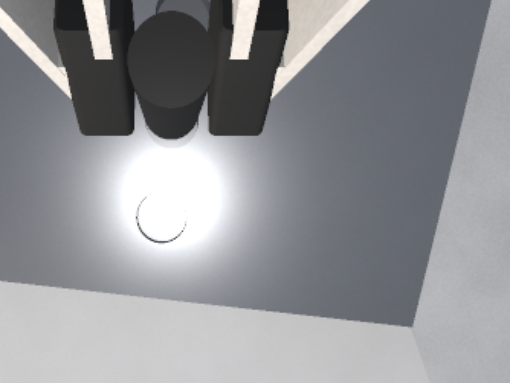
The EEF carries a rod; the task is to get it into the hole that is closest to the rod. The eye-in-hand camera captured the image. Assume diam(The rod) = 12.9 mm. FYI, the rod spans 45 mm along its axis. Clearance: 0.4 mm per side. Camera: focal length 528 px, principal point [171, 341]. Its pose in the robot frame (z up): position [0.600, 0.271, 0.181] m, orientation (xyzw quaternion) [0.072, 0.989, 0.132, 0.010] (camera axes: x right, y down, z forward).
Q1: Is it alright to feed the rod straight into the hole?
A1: Yes. It's lined up and straight, so guide it straight in.
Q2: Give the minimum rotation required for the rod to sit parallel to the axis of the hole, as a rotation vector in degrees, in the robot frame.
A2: [0, 0, 0]
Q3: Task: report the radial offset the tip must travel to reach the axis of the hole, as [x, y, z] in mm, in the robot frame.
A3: [-0.2, 0.2, 0.0]
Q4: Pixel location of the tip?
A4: [171, 109]
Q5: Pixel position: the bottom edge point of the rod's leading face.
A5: [171, 139]
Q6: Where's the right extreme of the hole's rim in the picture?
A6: [198, 120]
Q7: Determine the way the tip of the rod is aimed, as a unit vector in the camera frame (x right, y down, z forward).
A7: [0.00, -0.26, 0.96]
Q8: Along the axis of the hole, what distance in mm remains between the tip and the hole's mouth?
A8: Unclear when looking along the axis: roughly 9 to 25 mm. A side view would help.
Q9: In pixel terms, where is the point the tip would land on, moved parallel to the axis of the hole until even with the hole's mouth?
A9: [171, 119]
